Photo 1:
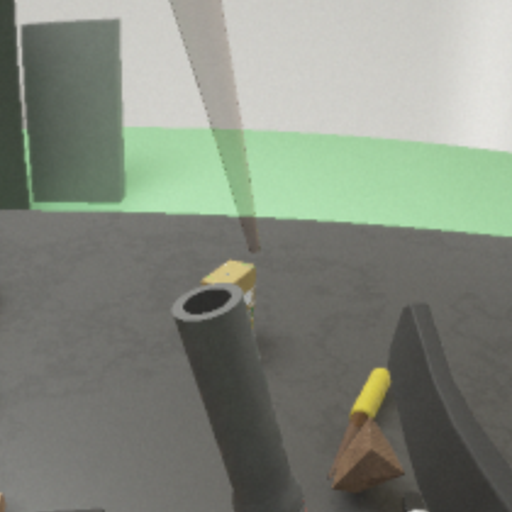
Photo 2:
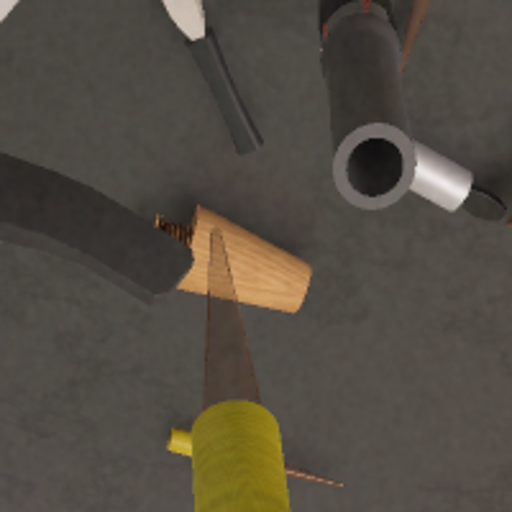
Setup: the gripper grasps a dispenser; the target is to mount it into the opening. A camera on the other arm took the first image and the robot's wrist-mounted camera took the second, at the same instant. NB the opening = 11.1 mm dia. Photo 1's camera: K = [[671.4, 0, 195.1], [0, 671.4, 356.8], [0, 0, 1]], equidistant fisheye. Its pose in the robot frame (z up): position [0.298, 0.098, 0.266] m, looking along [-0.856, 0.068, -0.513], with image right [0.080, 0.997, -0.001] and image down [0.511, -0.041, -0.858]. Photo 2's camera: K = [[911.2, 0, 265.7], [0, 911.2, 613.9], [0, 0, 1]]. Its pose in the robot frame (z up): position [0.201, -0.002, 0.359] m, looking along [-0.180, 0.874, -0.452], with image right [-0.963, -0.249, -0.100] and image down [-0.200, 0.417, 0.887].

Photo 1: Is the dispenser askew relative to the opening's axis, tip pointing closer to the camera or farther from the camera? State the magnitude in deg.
Closer, 7°

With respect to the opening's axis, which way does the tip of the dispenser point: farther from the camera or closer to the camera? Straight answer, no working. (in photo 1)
Closer

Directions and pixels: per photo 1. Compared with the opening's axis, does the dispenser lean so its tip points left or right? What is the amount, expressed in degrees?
Left, 3°

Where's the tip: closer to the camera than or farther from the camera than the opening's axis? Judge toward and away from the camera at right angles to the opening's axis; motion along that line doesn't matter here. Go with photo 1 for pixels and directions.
Closer
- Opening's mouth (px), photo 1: (206, 301)
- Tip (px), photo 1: (255, 251)
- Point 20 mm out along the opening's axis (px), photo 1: (181, 218)
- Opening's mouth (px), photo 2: (374, 167)
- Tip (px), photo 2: (215, 232)
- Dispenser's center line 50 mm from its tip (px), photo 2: (232, 411)
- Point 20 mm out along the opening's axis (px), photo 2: (380, 213)
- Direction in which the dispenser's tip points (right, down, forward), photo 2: [-0.08, -0.79, 0.61]
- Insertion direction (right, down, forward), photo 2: [0.03, -0.74, 0.67]
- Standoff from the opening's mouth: 20.3 mm
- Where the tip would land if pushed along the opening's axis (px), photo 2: (222, 185)
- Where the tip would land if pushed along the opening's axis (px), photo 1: (280, 349)
